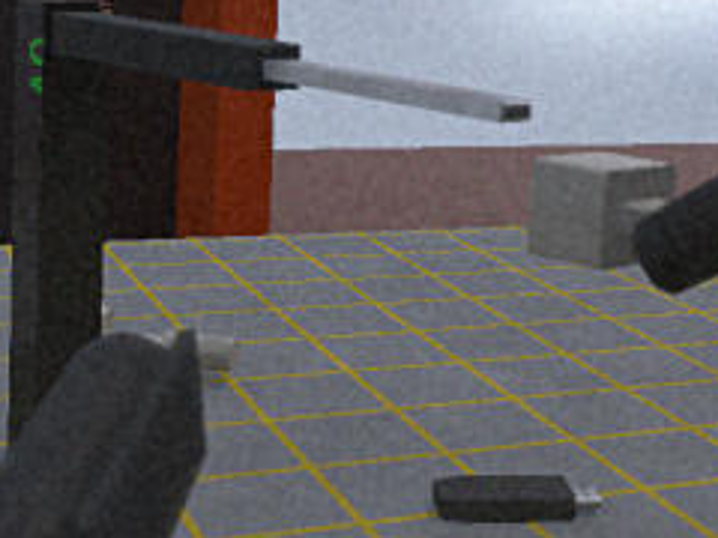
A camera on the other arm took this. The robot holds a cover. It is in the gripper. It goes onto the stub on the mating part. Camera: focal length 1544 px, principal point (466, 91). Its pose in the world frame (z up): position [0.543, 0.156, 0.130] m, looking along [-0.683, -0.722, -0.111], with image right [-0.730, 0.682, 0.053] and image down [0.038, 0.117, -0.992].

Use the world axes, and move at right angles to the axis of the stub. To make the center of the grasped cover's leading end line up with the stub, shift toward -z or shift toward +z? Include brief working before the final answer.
Move toward the bottom of the picture ≈ -12.5 mm, along [0.21, 0.00, -0.98]
Move further from the camera ≈ -13.2 mm, along [-0.98, 0.00, -0.21]
z: -12.5 × -0.98 + -13.2 × -0.21 = 15.0 mm
Final answer: +z

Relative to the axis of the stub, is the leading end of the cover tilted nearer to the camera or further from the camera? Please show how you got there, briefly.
Leading end at (565, 201)
10 mm back along its center line: (615, 211)
If it were straight, that would be at (612, 211)
The difference has a component of 3.2 px further from the camera
At about 4.1 px/mm, that's 3.2 / 4.1 = 0.8 mm
Its rear end leans asin(0.8 / 10) = 5° that way, so its leading end points nearer to the camera
Final answer: nearer

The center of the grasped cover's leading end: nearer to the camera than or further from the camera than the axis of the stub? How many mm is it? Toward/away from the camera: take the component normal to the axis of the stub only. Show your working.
Leading end at (565, 201), stub at (518, 111)
Gap along the axis ≈ 1.7 mm
Pushed straight on, it lands at (558, 199)
Its miss has a component of 56.5 px further from the camera
Scale that way ≈ 4.28 px/mm
Offset = 56.5 / 4.28 = 13.2 mm
Final answer: further, 13.2 mm

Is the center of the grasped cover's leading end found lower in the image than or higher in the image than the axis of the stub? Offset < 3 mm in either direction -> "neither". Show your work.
Leading end at (565, 201), stub at (518, 111)
Gap along the axis ≈ 1.7 mm
Pushed straight on, it lands at (558, 199)
Its miss has a component of 77.7 px toward the bottom of the picture
Scale that way ≈ 6.24 px/mm
Offset = 77.7 / 6.24 = 12.5 mm
Final answer: lower

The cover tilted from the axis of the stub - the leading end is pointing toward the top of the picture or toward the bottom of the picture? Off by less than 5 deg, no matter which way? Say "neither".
neither

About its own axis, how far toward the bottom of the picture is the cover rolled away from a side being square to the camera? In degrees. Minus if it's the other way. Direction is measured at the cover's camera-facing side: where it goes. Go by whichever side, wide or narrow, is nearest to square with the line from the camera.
12

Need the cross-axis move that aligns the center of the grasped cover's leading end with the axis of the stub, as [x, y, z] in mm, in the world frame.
[10.4, 0.0, 14.9]

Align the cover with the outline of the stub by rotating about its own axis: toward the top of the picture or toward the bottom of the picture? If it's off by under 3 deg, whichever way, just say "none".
none

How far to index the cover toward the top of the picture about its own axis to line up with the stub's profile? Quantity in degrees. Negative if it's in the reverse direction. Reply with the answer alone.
-1

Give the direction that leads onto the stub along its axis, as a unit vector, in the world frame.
[0.00, -1.00, 0.00]
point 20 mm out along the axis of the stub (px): (614, 128)
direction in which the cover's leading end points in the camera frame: [-0.74, -0.12, 0.67]
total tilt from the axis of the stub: 5 deg
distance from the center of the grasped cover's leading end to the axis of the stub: 18.2 mm
